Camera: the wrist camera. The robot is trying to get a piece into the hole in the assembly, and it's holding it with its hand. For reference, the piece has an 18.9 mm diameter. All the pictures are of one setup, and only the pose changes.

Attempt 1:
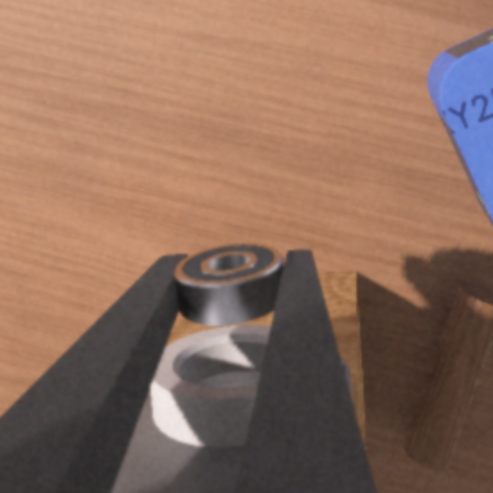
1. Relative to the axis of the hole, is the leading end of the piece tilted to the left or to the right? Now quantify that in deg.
3.0° right
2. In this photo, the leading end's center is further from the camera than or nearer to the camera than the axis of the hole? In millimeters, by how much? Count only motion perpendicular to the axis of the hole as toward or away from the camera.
2.3 mm nearer
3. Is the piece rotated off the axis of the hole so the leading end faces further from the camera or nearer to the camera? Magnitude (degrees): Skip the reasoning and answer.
3.1° further
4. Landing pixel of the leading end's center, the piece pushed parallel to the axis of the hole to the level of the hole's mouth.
(237, 363)
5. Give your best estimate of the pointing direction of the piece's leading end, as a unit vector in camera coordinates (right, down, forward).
[0.11, 0.98, 0.14]

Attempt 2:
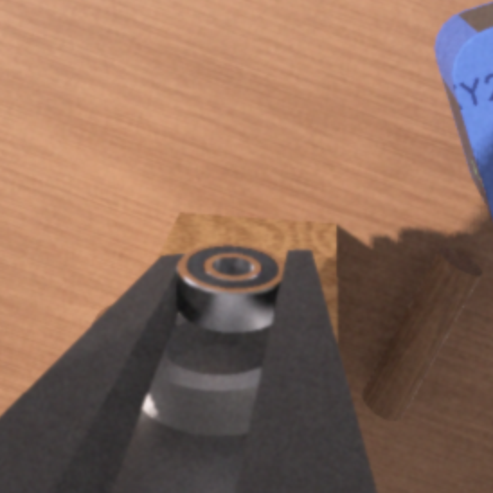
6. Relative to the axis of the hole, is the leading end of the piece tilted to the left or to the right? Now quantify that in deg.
1.8° left
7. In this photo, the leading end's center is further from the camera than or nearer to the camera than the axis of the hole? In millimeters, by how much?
3.3 mm further
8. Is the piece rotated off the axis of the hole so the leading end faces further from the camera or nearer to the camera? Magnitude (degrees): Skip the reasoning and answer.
0.2° further
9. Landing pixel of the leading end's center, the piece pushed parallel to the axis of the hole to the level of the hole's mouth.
(229, 328)
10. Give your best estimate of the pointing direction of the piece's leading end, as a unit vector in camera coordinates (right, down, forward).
[-0.08, 0.97, 0.21]

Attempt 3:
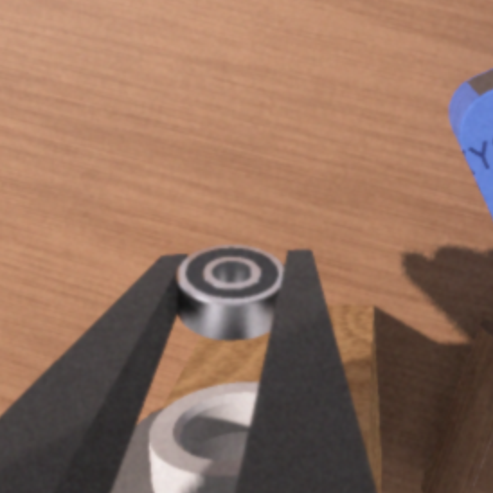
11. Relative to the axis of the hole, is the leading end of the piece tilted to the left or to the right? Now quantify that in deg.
5.1° left
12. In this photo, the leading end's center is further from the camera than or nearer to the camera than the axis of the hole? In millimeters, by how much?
4.8 mm further
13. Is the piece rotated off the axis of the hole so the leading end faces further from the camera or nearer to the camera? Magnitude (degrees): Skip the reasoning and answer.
13.1° further
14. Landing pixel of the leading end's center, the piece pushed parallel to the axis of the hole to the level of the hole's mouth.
(238, 409)
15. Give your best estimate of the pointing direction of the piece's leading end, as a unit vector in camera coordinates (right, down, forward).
[-0.05, 0.95, 0.31]

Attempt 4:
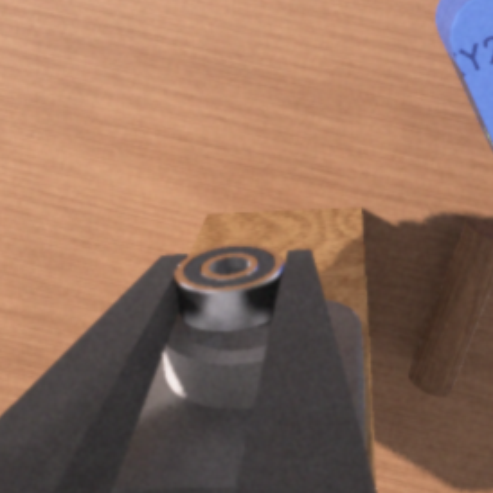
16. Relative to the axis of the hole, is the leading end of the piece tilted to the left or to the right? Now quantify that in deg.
0.0°
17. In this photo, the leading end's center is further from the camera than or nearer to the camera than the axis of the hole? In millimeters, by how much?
0.8 mm nearer
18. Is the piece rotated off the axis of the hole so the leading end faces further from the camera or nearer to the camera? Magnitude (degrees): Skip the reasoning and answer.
0.0°
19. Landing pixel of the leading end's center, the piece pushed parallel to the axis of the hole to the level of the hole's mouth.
(234, 320)
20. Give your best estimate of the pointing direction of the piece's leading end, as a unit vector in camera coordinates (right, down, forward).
[0.07, 0.98, 0.20]

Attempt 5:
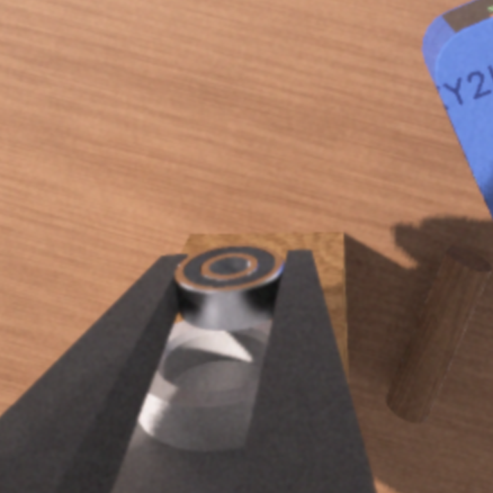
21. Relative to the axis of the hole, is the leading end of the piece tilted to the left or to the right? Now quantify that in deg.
1.6° right
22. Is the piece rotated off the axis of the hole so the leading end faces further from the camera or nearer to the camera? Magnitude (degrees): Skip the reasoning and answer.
0.4° nearer
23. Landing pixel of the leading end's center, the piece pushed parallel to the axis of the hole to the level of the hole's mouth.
(236, 353)
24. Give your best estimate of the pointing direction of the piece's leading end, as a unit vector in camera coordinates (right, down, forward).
[0.07, 0.98, 0.20]

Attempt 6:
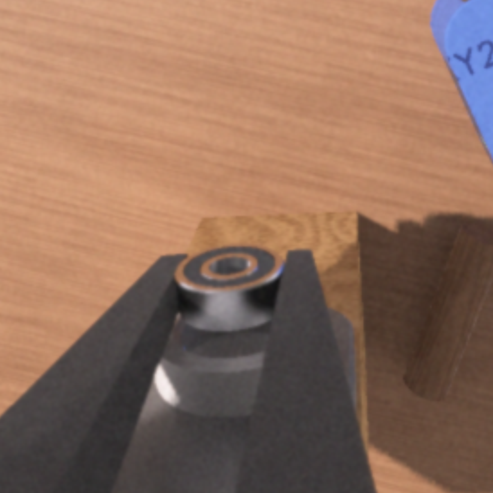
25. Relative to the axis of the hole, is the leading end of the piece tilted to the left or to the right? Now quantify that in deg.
0.0°
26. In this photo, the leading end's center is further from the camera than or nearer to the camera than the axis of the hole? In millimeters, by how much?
0.0 mm
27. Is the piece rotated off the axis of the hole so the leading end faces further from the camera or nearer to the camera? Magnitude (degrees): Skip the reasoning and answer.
0.0°
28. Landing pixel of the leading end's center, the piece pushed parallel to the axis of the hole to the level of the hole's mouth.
(235, 324)
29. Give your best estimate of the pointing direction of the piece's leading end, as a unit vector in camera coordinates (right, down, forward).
[0.07, 0.98, 0.20]

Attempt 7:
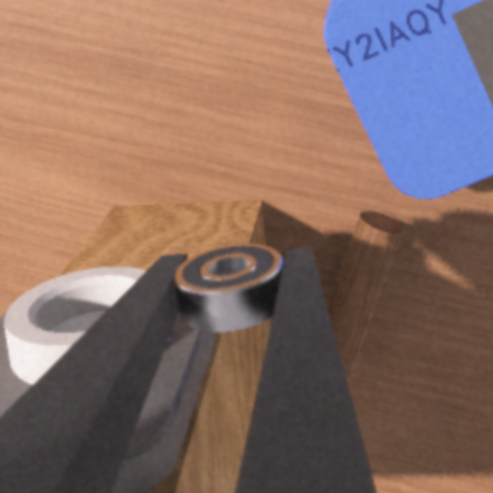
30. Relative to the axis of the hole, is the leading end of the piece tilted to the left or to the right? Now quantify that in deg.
3.1° right
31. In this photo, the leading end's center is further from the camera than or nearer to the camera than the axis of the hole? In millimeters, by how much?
13.3 mm nearer
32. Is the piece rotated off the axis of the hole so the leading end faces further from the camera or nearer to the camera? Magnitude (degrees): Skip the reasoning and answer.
0.8° nearer
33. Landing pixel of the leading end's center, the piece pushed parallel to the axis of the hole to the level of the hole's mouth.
(235, 312)
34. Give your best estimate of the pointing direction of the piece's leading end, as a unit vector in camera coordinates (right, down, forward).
[0.13, 0.97, 0.20]

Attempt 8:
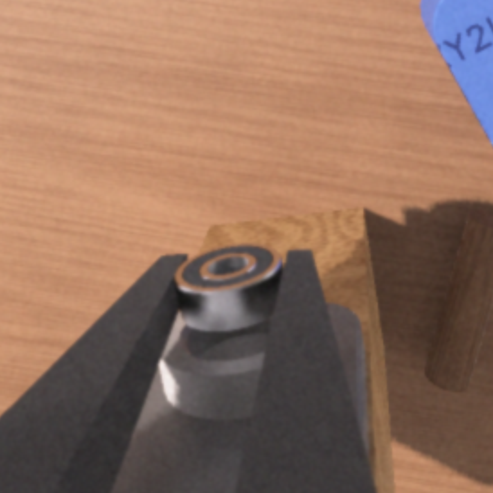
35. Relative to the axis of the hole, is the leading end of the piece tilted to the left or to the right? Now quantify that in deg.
0.0°
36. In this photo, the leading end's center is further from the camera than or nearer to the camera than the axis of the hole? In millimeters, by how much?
0.1 mm further
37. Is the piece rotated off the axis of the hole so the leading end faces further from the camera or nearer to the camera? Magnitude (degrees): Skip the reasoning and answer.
0.0°
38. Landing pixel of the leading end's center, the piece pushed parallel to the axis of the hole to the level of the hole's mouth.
(239, 326)
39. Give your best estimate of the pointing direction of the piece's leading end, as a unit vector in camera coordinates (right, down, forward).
[0.15, 0.97, 0.19]
